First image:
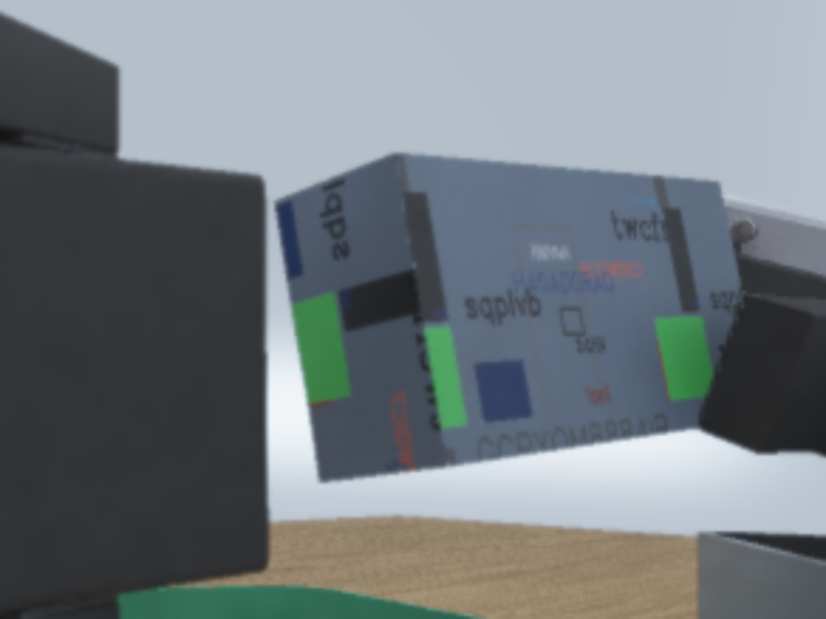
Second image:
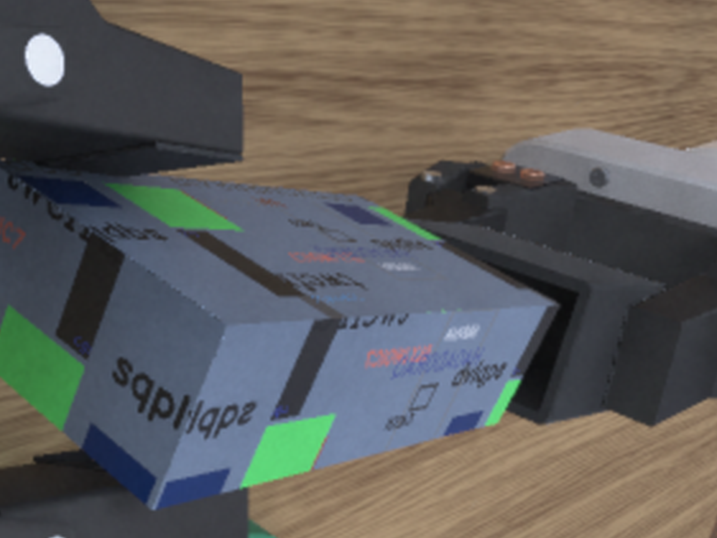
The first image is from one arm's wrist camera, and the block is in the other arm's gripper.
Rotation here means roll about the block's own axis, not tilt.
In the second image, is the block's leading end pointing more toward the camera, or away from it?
Away
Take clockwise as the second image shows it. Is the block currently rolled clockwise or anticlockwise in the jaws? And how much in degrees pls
Clockwise, 29 degrees
